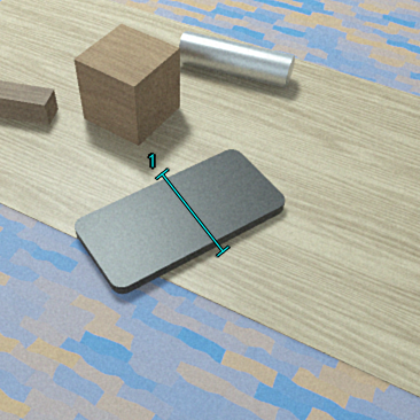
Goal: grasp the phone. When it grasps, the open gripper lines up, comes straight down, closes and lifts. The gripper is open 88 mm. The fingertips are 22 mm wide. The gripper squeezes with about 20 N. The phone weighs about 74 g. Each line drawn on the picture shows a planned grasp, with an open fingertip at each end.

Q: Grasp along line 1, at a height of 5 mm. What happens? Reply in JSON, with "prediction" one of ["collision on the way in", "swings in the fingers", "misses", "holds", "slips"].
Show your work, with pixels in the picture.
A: Open fingertips: [162, 174] and [222, 251]
Way in: clear.
The fingers overlap it by 4 mm from their tips.
Width at the pads: 71 mm
Once gripped, the pads press on it head-on.
Weight: about 74 g
Center of mass: [181, 215], 9 mm horizontally from the middle of where it's gripped
The pads can hold that.
Answer: {"prediction": "holds"}
